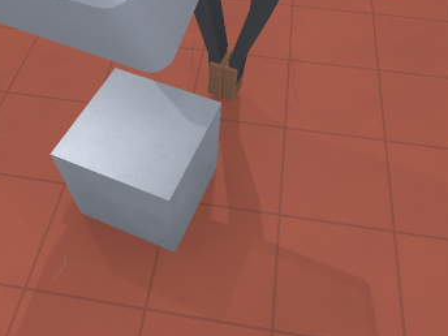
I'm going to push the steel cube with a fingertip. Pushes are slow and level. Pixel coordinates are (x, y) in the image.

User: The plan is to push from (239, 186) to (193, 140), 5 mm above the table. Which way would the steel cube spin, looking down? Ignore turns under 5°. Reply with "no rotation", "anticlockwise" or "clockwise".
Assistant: anticlockwise
